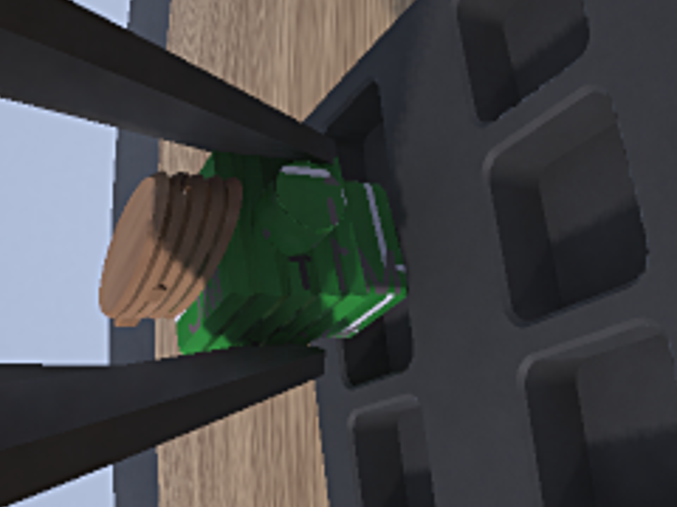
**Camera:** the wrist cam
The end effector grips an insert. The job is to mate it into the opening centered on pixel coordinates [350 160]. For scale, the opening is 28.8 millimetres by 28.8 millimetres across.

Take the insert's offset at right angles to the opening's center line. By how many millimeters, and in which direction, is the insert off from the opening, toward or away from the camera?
14.0 mm toward the camera

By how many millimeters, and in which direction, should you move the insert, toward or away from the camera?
14.0 mm away from the camera

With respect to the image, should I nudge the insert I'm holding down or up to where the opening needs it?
up

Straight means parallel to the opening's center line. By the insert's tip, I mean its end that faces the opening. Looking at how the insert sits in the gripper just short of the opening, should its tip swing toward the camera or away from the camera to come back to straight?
Its tip should swing 3° toward the camera.

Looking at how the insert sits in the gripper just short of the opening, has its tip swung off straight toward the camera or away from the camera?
Its tip has swung 3° away from the camera.

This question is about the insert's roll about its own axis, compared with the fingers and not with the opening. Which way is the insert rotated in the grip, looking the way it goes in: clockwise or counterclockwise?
counterclockwise

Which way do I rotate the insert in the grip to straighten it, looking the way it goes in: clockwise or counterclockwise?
clockwise

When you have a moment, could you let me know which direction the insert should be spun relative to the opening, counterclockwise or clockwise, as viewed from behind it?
Clockwise
